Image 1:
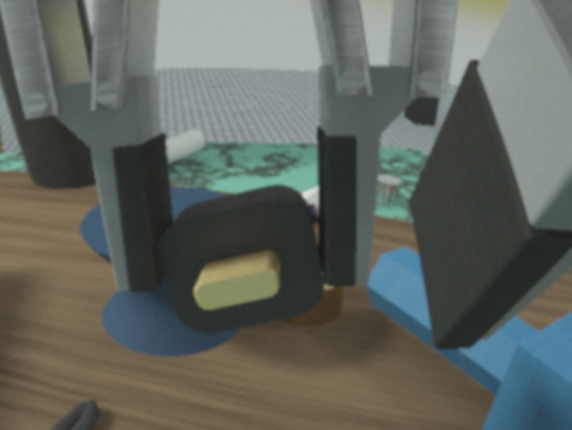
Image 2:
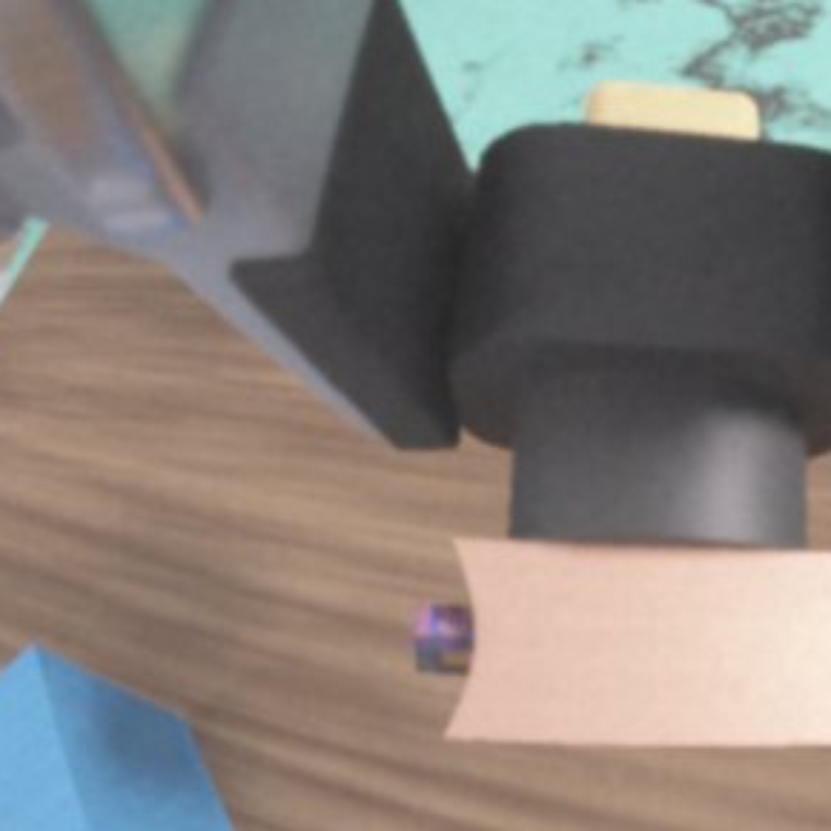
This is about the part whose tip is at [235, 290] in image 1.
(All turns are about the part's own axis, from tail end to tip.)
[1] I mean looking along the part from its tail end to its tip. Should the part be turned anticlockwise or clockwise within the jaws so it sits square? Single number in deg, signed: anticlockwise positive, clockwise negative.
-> 12
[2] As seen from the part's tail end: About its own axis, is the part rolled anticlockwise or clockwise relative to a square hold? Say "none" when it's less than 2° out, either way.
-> clockwise
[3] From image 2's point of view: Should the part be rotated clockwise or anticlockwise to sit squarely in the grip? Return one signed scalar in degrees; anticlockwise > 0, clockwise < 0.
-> 12
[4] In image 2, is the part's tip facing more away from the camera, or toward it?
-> away
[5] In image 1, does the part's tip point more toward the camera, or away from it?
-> toward
